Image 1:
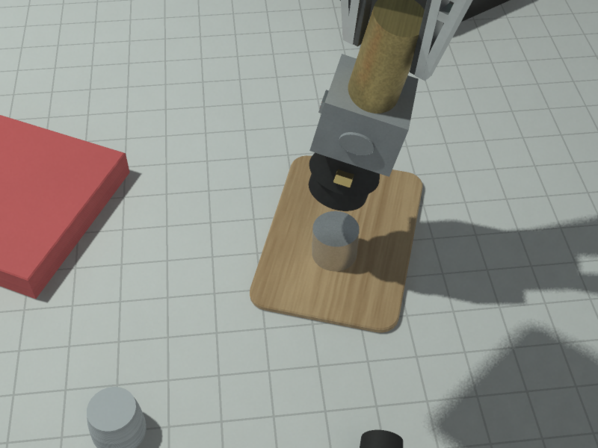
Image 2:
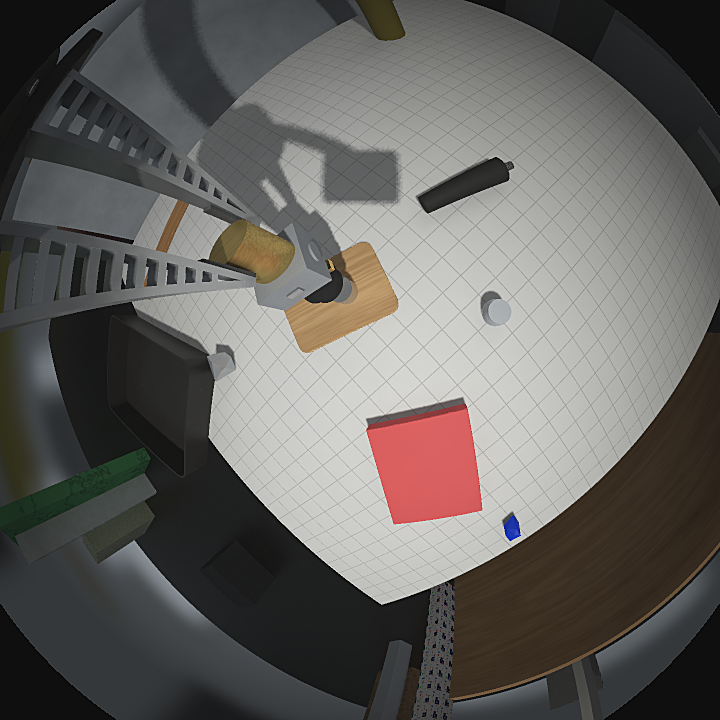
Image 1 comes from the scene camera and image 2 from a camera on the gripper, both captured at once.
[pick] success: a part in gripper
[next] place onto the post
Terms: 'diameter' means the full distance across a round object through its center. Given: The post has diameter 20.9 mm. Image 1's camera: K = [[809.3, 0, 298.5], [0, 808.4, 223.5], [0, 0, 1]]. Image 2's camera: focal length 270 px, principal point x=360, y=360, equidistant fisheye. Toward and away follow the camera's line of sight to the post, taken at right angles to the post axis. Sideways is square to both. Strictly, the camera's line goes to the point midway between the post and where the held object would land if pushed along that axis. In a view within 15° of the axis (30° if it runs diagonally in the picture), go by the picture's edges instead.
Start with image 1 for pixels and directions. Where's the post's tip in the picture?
x=336, y=228

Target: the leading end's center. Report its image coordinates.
x=337, y=190

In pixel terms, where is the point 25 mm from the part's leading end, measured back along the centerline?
x=353, y=145

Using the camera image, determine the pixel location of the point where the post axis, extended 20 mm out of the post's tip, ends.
x=338, y=198

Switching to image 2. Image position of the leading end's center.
x=327, y=285

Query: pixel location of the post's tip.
x=339, y=289

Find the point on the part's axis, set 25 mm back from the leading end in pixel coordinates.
x=305, y=275

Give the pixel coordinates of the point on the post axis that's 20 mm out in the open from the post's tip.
x=330, y=285

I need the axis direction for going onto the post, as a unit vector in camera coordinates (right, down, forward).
[0.25, -0.11, 0.96]

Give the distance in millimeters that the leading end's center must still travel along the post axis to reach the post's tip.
25 mm

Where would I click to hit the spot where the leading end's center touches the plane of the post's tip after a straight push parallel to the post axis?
x=338, y=289

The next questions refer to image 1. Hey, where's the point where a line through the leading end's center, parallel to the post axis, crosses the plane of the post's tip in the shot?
x=335, y=227

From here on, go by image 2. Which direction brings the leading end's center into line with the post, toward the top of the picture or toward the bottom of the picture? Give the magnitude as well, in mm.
1 mm up

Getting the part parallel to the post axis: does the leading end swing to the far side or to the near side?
far side

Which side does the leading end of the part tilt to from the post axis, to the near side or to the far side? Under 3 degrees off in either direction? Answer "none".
near side

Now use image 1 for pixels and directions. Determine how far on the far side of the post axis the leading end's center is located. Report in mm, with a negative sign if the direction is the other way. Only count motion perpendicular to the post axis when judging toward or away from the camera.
0

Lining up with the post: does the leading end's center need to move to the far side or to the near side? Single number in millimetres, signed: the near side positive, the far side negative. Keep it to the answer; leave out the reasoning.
0
